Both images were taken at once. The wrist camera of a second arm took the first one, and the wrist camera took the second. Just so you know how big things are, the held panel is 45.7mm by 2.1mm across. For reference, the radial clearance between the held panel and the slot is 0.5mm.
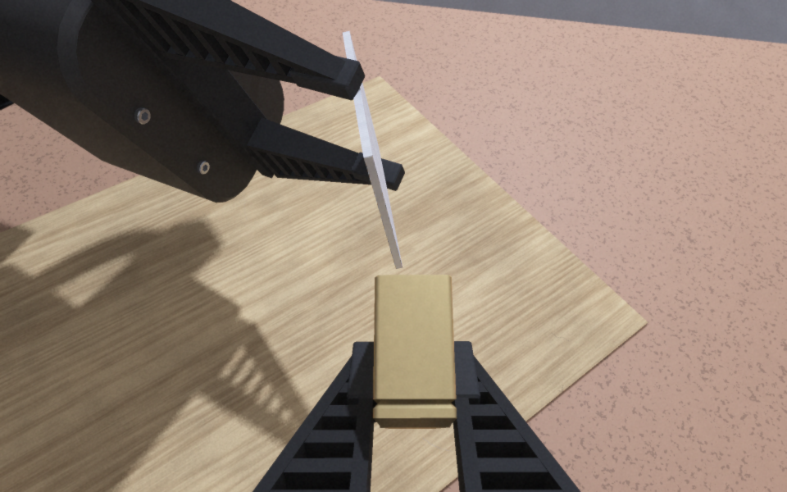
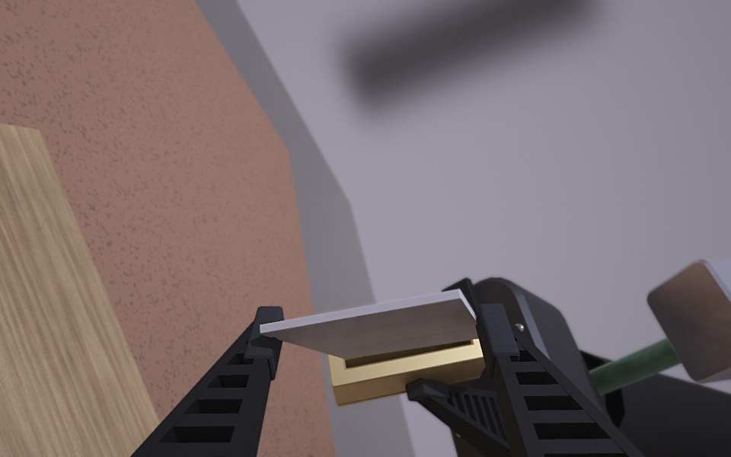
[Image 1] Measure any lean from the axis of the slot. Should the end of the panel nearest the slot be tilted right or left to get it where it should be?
left

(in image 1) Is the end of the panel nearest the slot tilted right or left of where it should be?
right

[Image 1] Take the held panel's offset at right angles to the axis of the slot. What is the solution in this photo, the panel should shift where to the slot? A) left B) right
B

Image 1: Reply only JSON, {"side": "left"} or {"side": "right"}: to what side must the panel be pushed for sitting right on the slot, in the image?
{"side": "right"}

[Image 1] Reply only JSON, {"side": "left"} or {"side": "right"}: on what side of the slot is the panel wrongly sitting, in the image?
{"side": "left"}

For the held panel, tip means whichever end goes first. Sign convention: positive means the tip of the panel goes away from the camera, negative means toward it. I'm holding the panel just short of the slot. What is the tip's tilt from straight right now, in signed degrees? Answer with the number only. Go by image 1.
-19

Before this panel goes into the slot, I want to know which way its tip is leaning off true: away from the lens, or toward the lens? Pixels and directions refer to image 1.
Toward the lens

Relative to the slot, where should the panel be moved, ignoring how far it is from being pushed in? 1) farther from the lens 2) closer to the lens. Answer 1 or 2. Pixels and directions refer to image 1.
2

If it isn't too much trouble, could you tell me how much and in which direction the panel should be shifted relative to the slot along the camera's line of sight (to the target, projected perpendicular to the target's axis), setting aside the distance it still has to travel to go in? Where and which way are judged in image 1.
2 mm toward the camera
